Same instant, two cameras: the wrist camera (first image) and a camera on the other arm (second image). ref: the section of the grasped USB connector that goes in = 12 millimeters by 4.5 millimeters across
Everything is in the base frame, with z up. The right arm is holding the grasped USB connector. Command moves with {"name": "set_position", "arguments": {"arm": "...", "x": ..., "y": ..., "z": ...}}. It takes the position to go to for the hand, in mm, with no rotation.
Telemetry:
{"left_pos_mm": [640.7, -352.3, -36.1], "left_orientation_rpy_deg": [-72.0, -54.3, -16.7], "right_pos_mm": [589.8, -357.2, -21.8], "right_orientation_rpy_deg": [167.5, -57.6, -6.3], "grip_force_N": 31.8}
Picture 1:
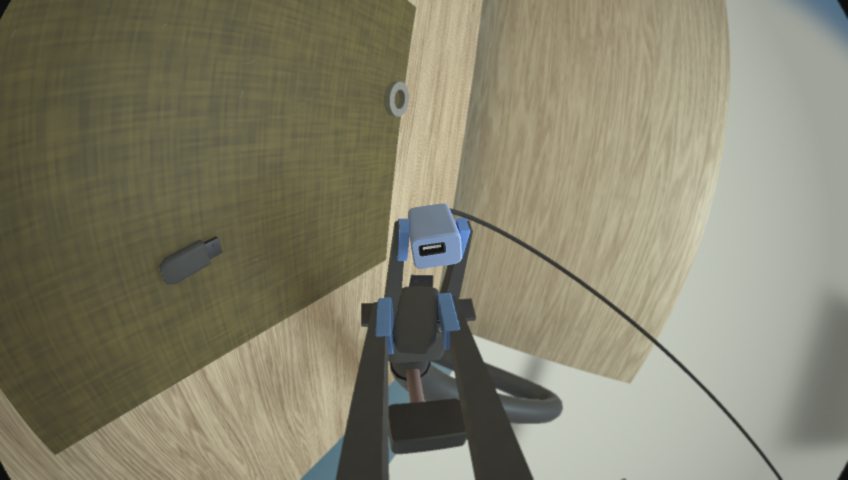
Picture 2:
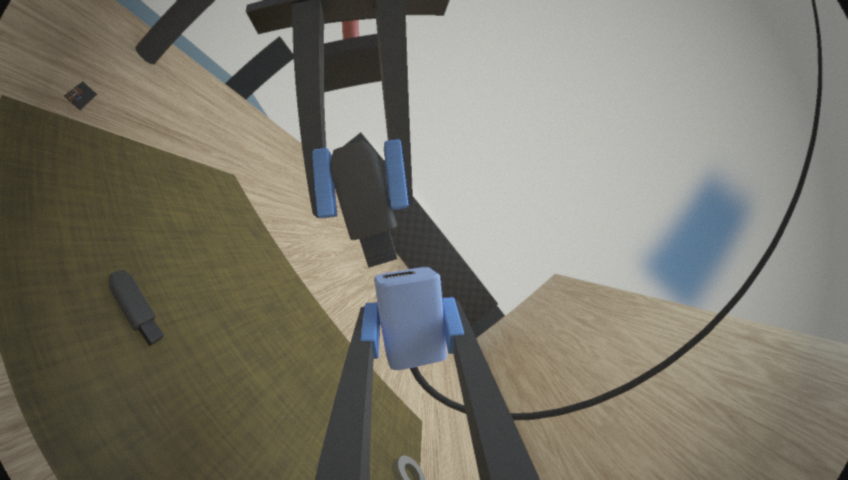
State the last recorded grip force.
31.8 N

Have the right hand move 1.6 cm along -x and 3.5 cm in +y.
{"name": "set_position", "arguments": {"arm": "right", "x": 573.8, "y": -322.2, "z": -21.8}}
